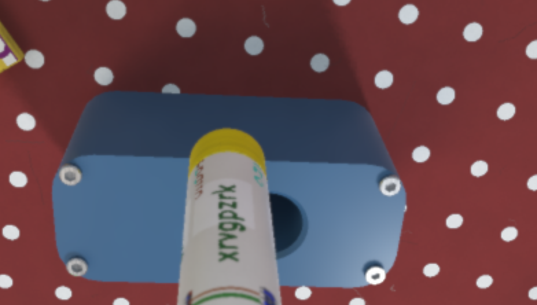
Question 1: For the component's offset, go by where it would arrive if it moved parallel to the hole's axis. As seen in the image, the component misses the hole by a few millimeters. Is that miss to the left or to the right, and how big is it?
To the left, 10 mm
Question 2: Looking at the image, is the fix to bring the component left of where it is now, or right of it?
The fix is to bring it right.
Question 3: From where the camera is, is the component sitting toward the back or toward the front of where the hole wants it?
front
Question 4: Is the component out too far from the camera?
No
